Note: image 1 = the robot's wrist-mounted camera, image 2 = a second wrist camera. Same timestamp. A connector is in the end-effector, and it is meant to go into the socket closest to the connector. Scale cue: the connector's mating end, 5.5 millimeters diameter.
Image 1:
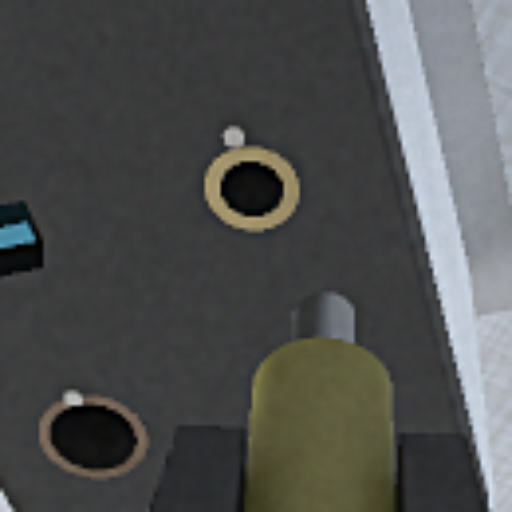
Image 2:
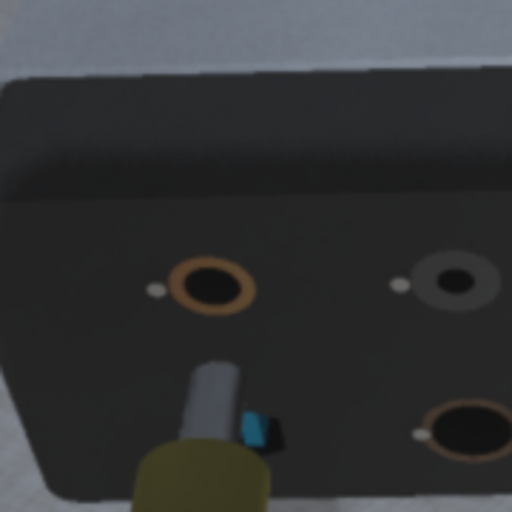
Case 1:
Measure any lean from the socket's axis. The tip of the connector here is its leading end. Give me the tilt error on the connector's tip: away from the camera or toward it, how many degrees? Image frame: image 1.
Toward the camera, 3°
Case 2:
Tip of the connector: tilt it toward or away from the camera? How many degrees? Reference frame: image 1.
Away, 3°
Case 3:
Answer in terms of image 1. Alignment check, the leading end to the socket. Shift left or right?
Left
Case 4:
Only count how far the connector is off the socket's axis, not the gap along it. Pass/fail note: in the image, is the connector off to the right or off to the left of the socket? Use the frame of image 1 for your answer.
Off to the right
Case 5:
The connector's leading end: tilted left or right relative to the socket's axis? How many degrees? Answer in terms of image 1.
Left, 1°
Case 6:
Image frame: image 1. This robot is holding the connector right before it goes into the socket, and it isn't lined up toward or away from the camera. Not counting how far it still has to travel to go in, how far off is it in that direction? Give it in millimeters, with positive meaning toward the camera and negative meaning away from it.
-3 mm
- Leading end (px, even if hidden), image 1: (324, 310)
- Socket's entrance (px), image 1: (252, 189)
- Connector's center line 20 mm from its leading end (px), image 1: (320, 465)
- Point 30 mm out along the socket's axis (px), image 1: (230, 374)
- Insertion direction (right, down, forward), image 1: [-0.03, -0.64, 0.77]
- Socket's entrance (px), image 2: (212, 286)
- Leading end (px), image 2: (220, 373)
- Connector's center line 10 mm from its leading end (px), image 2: (206, 467)
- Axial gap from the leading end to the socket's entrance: 0.016 m
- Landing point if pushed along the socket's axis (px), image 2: (249, 244)
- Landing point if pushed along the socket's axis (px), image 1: (327, 219)
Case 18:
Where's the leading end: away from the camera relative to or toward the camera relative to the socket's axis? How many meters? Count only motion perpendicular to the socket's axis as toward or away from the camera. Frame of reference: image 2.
Toward, 0.008 m
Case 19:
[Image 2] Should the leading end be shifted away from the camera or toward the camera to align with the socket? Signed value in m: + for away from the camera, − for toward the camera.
+0.008
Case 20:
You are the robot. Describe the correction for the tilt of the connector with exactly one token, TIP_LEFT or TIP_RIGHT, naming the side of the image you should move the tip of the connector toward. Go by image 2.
TIP_RIGHT
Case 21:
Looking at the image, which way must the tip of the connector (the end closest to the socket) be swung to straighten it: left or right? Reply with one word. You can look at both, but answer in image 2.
right
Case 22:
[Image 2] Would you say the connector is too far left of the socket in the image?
No
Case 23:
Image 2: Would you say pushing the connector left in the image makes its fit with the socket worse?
No
